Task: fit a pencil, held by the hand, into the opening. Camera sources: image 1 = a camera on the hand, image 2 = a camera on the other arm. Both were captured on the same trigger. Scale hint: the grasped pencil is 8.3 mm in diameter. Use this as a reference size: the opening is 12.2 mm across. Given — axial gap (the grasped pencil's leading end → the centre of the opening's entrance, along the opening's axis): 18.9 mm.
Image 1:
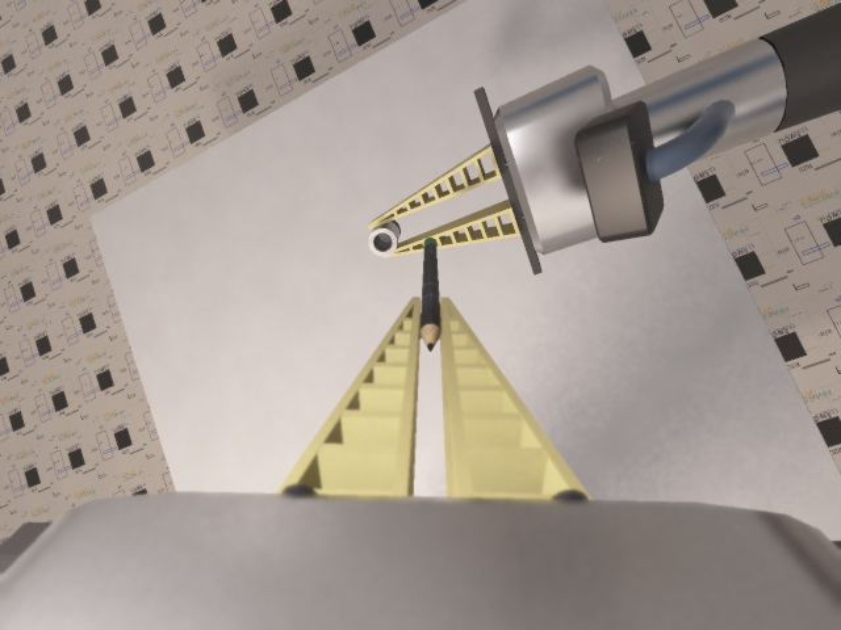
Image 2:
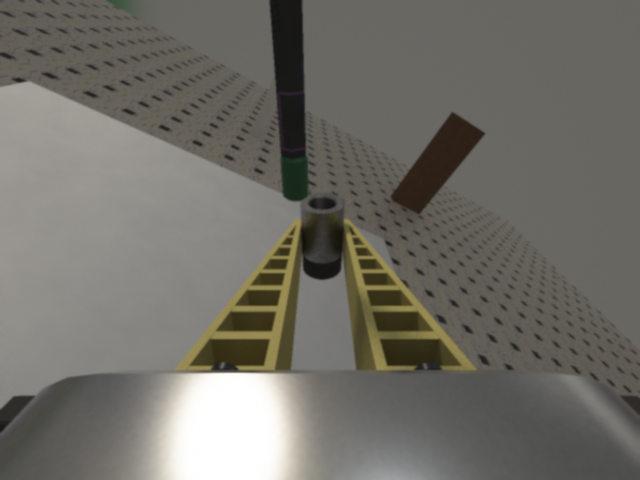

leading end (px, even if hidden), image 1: (430, 243)
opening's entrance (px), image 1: (382, 242)
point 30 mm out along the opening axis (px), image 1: (377, 254)
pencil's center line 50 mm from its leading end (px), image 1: (430, 266)
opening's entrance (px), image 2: (322, 202)
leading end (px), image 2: (295, 196)
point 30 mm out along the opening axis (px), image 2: (322, 133)
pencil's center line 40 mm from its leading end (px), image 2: (288, 52)
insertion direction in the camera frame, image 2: [0.00, 0.82, 0.57]
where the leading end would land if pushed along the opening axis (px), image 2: (298, 244)
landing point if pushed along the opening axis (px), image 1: (430, 236)

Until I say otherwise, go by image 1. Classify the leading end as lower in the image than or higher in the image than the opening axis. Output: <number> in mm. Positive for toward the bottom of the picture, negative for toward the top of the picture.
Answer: -4.4

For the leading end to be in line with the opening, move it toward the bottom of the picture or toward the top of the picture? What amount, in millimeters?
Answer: down, 4.4 mm

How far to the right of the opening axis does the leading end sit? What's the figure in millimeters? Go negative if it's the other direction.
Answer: 32.8

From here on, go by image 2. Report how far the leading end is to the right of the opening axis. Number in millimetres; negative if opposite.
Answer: -9.9
